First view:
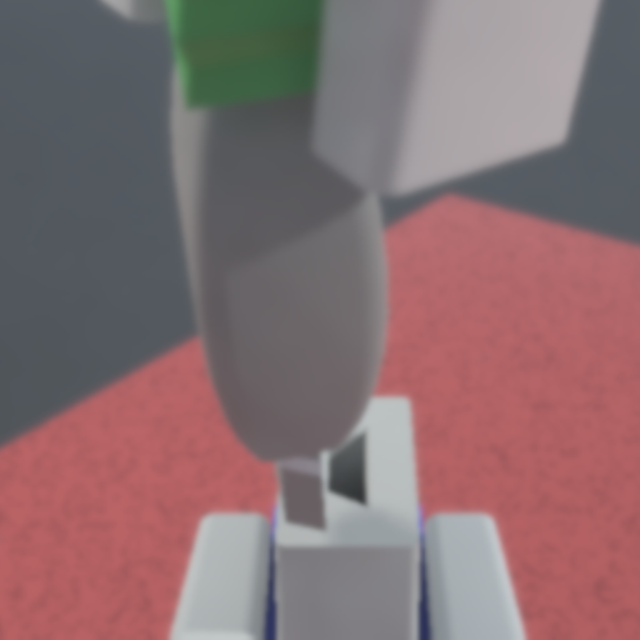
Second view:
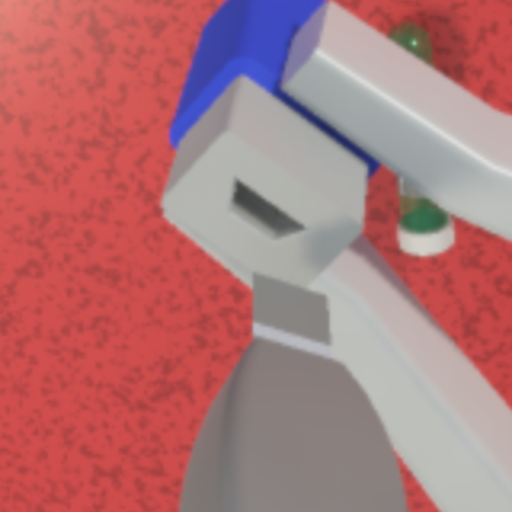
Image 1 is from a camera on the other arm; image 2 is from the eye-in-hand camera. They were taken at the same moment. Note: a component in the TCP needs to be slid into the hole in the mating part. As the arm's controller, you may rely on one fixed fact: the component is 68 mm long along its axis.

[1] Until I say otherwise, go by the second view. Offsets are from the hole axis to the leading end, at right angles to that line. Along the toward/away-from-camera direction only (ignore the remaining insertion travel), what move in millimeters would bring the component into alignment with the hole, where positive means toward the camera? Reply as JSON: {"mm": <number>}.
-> {"mm": 7}

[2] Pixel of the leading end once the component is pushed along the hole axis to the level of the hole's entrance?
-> (286, 275)

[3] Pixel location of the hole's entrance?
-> (261, 216)

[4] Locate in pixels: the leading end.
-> (284, 293)

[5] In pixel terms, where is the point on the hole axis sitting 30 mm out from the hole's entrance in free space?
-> (225, 404)

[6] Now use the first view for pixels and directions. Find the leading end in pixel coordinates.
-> (298, 492)

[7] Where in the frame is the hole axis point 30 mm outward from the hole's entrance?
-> (347, 180)

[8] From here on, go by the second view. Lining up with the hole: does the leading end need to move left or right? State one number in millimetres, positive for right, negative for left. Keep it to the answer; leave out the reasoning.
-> -4

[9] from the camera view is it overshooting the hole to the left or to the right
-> to the right

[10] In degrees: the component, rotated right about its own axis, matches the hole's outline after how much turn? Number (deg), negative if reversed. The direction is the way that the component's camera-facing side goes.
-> 12

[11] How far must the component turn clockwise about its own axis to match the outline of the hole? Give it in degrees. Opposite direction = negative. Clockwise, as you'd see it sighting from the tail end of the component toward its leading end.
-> 12

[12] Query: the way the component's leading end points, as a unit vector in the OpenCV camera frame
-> [-0.05, -0.54, 0.84]

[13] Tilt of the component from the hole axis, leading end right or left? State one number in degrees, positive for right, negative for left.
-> -8

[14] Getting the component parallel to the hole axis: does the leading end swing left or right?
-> Right

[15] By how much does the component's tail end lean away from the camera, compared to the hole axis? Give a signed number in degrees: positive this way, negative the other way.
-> 7

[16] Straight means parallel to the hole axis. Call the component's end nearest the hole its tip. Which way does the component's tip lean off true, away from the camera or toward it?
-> Toward

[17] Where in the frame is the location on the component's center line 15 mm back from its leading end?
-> (288, 400)

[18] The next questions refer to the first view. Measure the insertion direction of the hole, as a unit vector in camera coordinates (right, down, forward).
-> [0.00, 0.93, 0.38]

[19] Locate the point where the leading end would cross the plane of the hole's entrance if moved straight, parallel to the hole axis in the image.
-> (298, 521)

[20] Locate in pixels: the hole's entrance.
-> (347, 465)

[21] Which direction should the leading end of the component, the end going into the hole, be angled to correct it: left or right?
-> left
